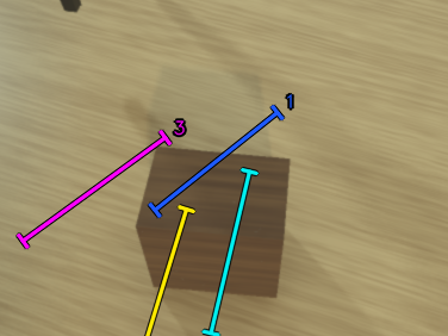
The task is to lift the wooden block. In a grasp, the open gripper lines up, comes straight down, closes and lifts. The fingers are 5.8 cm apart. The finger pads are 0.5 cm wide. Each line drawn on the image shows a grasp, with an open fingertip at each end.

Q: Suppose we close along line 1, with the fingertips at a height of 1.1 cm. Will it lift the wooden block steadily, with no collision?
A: No.
